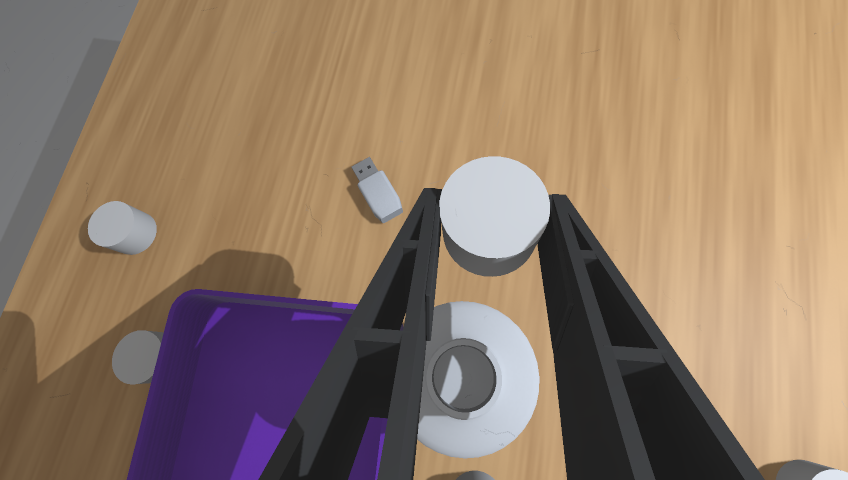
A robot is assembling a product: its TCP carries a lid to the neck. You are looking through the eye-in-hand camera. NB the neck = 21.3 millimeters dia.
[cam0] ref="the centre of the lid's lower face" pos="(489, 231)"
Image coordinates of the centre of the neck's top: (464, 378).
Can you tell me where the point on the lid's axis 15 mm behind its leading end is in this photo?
(493, 211)
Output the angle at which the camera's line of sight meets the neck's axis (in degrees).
2°
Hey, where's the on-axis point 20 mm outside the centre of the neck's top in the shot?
(465, 381)
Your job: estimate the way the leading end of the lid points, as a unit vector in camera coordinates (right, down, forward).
[0.09, 0.31, 0.95]
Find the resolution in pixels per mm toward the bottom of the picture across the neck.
3.9
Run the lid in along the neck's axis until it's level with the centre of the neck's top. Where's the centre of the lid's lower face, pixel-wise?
(487, 239)
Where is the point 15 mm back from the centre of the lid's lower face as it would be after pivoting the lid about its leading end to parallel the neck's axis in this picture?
(494, 213)
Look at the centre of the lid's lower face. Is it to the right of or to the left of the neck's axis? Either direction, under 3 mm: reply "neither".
right
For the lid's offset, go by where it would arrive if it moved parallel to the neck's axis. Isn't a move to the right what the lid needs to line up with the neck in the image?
No
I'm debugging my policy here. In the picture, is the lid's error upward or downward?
Upward
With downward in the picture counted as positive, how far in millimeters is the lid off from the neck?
-38.8 mm
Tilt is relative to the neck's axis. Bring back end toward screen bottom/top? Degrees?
Toward screen bottom, 2°
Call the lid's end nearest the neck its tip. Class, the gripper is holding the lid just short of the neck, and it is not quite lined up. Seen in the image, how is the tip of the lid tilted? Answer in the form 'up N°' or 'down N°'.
down 2°
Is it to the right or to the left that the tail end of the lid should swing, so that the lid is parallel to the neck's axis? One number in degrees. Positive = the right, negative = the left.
+1
